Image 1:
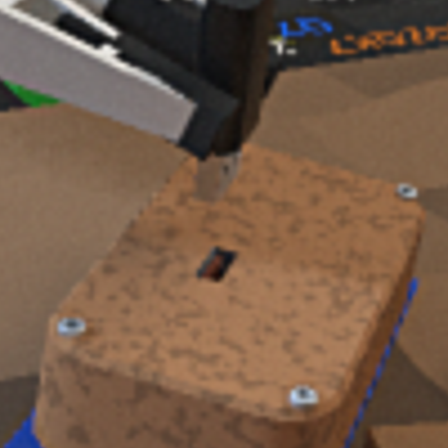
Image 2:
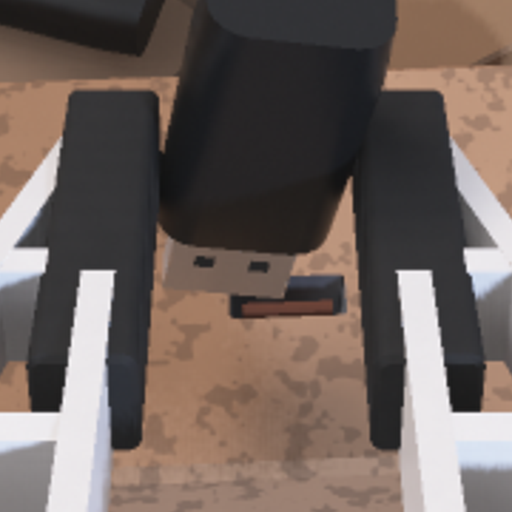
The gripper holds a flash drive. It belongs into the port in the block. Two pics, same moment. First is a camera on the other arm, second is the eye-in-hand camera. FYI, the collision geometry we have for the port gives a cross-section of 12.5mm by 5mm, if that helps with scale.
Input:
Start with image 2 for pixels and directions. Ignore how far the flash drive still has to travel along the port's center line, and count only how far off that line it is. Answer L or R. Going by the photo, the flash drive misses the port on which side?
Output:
L
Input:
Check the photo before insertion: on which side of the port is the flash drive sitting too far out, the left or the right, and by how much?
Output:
The left, 7 mm
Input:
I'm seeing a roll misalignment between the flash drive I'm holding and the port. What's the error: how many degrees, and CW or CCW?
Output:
2.6° CW
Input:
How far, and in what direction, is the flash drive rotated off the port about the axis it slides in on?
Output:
2.6 degrees clockwise
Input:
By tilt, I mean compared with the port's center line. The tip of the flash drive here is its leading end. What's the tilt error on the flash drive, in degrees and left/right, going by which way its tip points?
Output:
9.5° left
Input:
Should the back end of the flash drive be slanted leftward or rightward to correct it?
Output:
It should be slanted leftward.
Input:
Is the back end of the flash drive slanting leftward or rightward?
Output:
It slants rightward.
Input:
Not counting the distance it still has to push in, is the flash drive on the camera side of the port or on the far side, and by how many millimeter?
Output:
On the camera side, 5 mm.
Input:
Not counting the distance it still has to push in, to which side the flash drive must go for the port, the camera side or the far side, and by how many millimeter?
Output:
To the far side, 5 mm.
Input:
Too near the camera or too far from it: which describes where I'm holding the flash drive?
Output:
Too near the camera.
